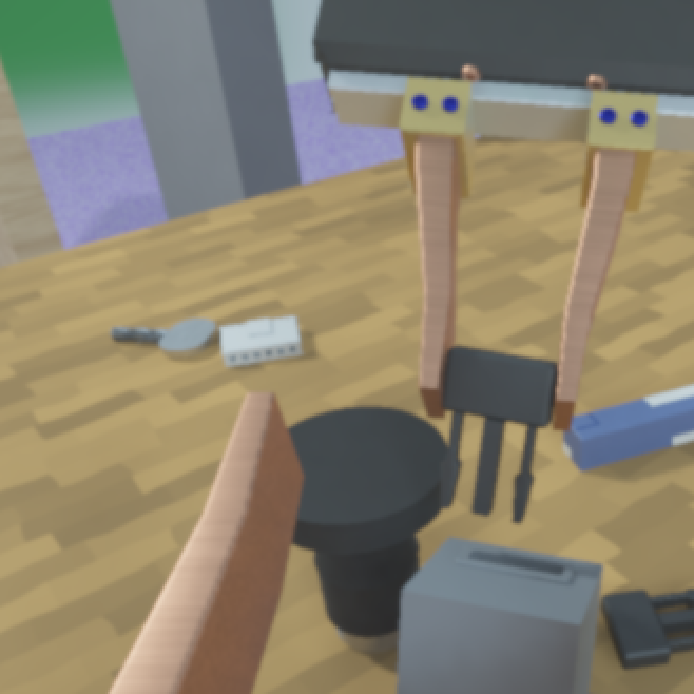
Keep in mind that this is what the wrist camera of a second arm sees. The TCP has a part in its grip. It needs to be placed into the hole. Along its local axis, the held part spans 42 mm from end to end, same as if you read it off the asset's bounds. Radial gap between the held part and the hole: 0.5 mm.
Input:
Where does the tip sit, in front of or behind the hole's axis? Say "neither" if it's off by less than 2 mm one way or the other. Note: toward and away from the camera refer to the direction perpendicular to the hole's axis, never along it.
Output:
Behind
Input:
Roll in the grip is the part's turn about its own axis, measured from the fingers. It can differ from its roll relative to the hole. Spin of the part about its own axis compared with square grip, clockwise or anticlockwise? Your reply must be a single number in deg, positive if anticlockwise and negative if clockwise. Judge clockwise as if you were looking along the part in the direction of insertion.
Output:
-9
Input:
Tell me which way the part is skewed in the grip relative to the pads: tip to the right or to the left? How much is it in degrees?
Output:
3° left
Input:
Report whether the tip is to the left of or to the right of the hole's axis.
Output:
Left
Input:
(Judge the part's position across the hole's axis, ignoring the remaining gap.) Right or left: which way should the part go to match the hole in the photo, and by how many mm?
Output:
Right, 9.8 mm
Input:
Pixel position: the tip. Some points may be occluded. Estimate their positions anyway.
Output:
(481, 513)
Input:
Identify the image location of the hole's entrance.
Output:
(516, 562)
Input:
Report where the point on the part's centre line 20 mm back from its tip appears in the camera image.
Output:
(492, 438)
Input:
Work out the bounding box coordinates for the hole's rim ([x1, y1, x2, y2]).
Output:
[466, 549, 566, 575]
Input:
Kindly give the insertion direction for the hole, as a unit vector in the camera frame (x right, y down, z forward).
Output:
[-0.07, 0.96, 0.26]
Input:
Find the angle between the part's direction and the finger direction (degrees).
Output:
32
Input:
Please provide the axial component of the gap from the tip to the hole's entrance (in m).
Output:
0.0114
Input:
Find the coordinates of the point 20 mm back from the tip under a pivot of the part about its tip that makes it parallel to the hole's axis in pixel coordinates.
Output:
(487, 438)
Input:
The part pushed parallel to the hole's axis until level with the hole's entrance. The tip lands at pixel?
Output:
(478, 553)
